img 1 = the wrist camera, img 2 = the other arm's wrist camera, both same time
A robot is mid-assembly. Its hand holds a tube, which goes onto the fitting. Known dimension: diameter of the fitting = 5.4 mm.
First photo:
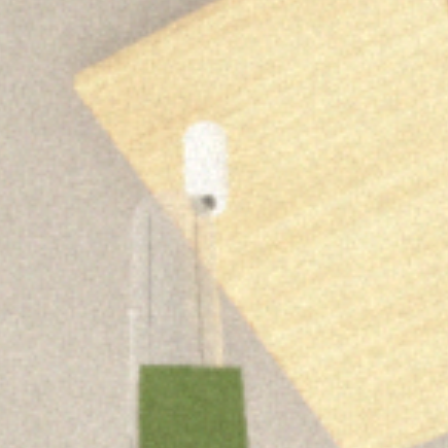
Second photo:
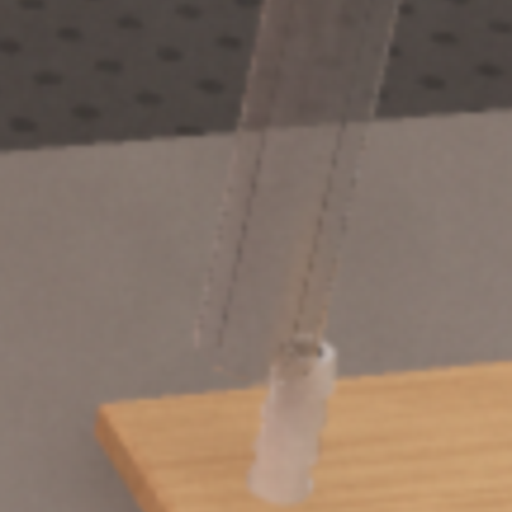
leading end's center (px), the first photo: (172, 221)
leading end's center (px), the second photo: (253, 352)

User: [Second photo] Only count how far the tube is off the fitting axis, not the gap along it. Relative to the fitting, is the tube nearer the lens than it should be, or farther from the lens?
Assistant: Nearer

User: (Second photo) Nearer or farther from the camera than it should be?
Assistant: nearer
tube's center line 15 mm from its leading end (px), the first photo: (174, 298)

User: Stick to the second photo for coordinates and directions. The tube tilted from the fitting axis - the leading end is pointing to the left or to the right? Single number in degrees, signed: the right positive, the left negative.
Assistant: -1.1
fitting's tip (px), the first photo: (207, 203)
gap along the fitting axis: 0.3 mm
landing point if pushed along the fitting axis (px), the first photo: (172, 220)
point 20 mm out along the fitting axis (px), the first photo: (209, 312)
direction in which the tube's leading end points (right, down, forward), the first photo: [0.05, -0.54, 0.84]
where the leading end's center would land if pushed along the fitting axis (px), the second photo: (253, 356)
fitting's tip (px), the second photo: (307, 350)

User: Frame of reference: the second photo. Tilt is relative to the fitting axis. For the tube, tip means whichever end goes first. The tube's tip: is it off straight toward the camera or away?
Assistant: Toward, by 2.1°.
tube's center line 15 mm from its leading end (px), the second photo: (290, 189)

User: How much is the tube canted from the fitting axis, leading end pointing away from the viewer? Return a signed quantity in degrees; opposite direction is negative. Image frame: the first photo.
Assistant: +2.1

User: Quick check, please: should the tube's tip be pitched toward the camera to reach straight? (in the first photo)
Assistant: Yes
